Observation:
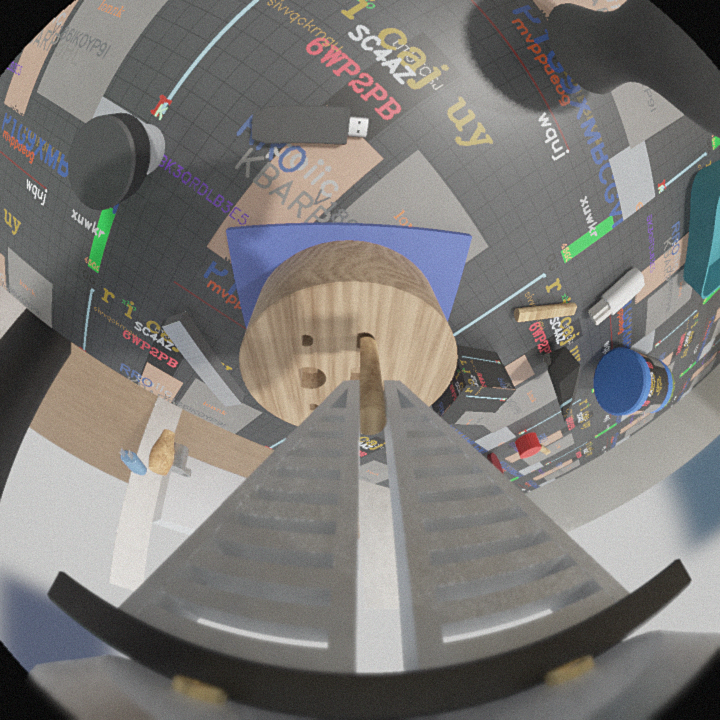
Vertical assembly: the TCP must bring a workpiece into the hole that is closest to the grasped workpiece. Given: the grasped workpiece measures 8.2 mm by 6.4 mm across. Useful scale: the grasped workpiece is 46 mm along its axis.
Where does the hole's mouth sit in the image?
(363, 340)
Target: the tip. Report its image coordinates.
(366, 347)
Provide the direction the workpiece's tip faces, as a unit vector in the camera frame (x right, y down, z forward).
[0.00, -0.42, 0.91]
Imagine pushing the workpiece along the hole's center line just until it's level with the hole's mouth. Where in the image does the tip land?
(366, 342)
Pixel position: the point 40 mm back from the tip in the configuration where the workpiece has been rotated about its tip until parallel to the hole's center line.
(377, 443)
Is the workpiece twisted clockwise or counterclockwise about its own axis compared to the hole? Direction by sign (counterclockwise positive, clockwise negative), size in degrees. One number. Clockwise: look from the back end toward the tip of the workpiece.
3.1
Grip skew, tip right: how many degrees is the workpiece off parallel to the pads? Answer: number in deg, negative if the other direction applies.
0.0
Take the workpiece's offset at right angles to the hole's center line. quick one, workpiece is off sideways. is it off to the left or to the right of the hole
to the right
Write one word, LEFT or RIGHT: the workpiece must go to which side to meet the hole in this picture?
LEFT
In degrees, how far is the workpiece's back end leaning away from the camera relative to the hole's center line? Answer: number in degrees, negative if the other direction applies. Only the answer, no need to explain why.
-21.3
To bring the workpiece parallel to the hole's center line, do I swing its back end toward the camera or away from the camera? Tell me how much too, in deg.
Away, 21.3 degrees
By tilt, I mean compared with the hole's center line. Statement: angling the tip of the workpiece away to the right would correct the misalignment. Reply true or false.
false
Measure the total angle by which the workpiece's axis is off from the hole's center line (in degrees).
21.4 degrees
